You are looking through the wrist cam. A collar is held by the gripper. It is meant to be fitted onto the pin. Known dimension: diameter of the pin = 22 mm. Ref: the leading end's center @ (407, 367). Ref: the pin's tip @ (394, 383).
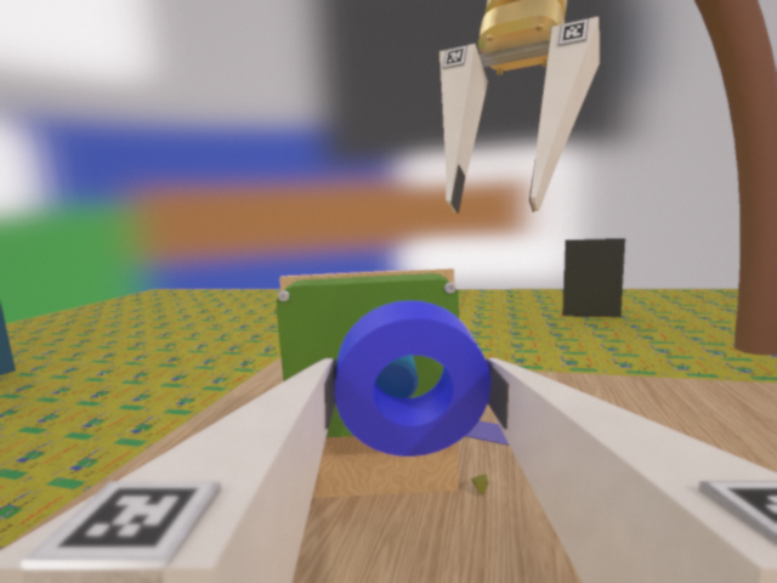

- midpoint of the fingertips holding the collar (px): (410, 377)
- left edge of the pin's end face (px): (374, 386)
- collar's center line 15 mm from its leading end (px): (411, 385)
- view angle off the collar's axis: 28.9°
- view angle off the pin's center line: 22.9°
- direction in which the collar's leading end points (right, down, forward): [-0.05, -0.31, 0.95]
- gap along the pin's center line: 7.9 mm
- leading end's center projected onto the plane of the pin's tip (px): (406, 360)
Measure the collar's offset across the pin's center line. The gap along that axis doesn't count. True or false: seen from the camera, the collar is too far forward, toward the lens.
True
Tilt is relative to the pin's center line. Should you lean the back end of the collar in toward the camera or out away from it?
toward
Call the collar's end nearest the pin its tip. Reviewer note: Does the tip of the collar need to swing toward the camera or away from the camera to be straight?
The tip needs to swing 7.8° away from the camera.
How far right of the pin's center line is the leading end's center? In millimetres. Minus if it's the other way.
6.8
